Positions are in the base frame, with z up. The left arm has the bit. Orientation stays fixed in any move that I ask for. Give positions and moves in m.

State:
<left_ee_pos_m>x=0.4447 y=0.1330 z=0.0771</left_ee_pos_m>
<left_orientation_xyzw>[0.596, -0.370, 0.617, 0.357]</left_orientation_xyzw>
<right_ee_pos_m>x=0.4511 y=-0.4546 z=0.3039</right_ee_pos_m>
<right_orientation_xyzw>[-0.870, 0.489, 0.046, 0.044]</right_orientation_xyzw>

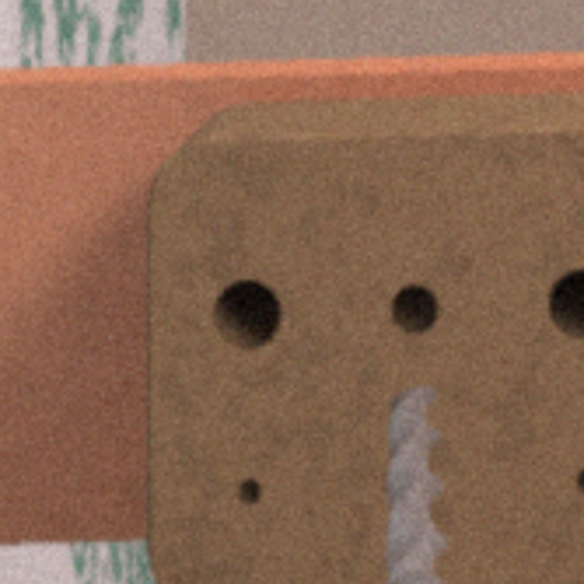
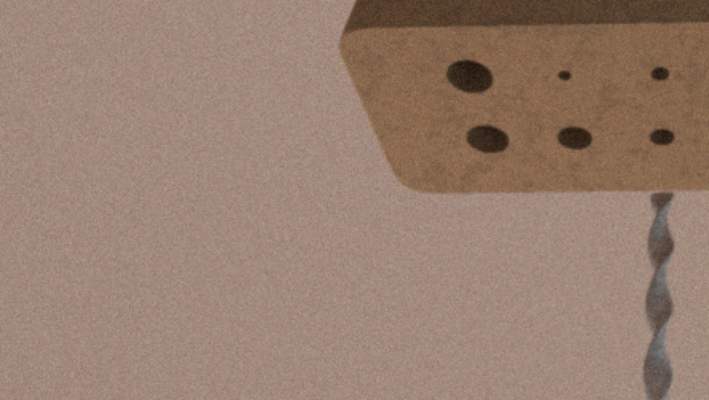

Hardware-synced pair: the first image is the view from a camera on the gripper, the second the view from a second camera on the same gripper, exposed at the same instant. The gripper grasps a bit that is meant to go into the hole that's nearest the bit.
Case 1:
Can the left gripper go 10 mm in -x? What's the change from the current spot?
x=-0.0100 y=0.0000 z=0.0000

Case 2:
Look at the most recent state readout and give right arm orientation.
[-0.870, 0.489, 0.046, 0.044]
